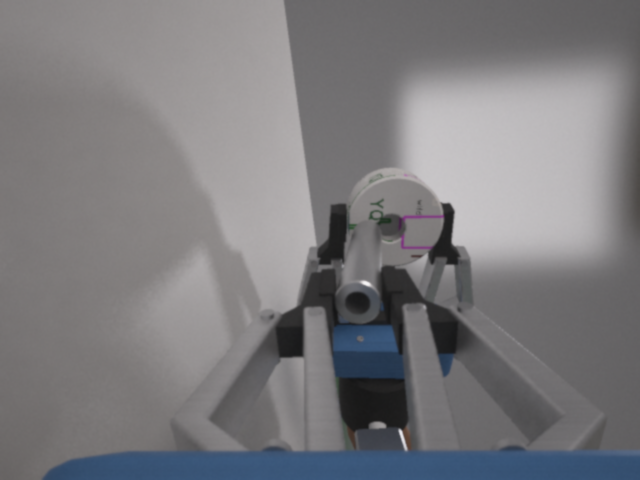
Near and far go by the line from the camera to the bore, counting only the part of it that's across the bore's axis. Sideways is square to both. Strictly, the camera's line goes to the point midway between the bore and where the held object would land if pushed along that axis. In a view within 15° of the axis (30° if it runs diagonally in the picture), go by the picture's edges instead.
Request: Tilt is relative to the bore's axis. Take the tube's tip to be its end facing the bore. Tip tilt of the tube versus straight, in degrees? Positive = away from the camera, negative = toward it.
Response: +5°
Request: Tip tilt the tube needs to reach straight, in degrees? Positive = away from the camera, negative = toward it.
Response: -5°
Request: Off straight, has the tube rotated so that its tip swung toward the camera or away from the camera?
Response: Away from the camera
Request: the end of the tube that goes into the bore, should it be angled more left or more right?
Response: left
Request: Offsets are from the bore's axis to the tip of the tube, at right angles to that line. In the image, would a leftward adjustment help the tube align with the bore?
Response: No
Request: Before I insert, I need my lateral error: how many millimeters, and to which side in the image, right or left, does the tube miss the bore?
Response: 13.8 mm, left
